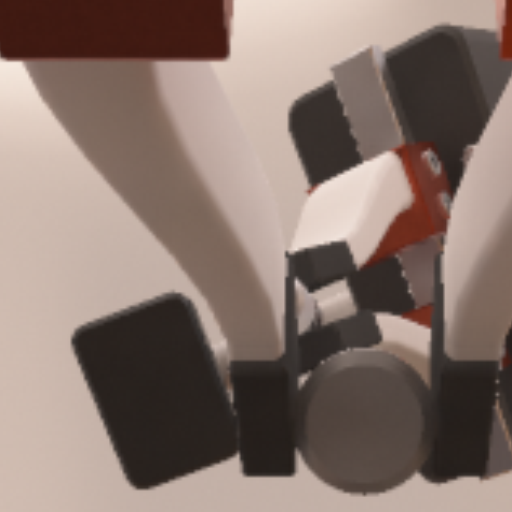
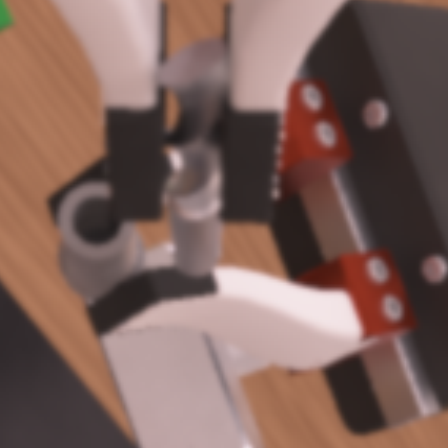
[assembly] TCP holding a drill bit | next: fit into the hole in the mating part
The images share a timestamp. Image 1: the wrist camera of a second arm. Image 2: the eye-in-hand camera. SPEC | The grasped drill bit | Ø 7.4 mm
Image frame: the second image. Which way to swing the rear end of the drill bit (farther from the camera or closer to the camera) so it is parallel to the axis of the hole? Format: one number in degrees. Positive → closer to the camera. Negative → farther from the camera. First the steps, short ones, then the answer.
If it were straight, the drill bit would be seen about 15° from end-on
It's seen about 14° from end-on
Its rear end leans 15 - 14 = 1° closer to the camera, so its leading end points farther from the camera
=> -1
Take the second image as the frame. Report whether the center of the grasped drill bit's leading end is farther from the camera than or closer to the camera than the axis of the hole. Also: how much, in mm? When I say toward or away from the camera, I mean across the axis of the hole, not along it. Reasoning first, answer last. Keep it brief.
Leading end at [196, 254], hole at [97, 220]
Gap along the axis ≈ 3.4 mm
Pushed straight in, it lands at [195, 259]
Its miss has a component of 37.2 px closer to the camera
Scale that way ≈ 6.2 px/mm
Offset = 37.2 / 6.2 = 6.0 mm
=> Closer, 6.0 mm
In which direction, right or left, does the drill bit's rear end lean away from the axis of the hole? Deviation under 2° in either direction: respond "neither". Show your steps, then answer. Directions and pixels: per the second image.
Leading end at [196, 254]
50 mm back along its center line: [194, 148]
If it were straight, that would be at [215, 143]
The difference has a component of 21.0 px left
At about 8.64 px/mm, that's 21.0 / 8.64 = 2.4 mm
Its rear end leans asin(2.4 / 50) = 3° that way, so its leading end points right
=> Left
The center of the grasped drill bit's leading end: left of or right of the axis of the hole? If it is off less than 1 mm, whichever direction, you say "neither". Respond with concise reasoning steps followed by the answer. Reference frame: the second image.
Leading end at [196, 254], hole at [97, 220]
Gap along the axis ≈ 3.4 mm
Pushed straight in, it lands at [195, 259]
Its miss has a component of 99.0 px right
Scale that way ≈ 6.35 px/mm
Offset = 99.0 / 6.35 = 15.6 mm
=> Right
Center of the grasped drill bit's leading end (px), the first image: [273, 299]
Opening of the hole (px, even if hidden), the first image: [364, 404]
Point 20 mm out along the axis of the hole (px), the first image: [364, 392]
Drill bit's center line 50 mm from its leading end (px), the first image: [296, 313]
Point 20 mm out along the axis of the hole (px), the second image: [92, 180]
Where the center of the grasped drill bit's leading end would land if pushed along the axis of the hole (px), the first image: [271, 299]
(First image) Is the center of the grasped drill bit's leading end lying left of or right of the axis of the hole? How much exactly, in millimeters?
Left, 11.1 mm
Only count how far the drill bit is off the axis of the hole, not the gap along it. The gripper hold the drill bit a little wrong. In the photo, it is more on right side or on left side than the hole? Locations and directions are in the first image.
Left side
